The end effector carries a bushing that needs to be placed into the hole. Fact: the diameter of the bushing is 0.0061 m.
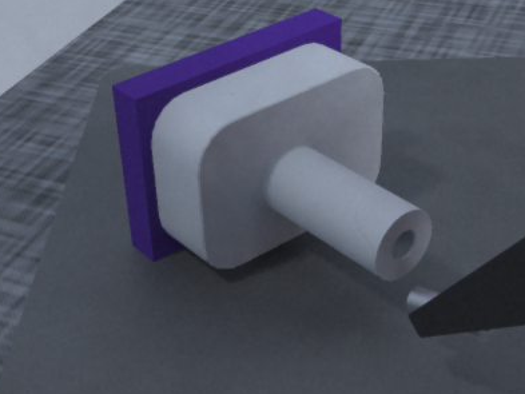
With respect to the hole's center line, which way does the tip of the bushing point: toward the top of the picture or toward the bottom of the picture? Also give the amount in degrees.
12 degrees down
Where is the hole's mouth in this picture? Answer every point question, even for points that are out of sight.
[404, 245]
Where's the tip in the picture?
[415, 299]
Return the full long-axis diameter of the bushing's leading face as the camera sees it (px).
28
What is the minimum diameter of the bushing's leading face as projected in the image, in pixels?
16
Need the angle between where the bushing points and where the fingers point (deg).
36
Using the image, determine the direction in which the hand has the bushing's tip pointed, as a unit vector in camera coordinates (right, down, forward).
[-0.66, -0.23, 0.71]
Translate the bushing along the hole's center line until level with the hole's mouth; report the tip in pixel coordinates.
[388, 282]
